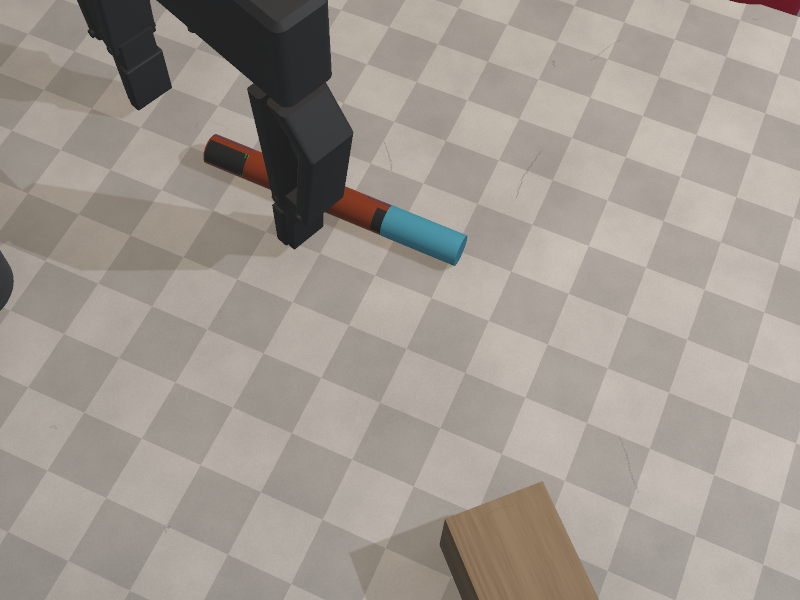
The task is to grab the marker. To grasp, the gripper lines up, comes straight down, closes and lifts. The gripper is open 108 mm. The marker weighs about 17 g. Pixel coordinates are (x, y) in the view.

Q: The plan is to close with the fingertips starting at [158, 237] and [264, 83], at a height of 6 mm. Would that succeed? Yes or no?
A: Yes
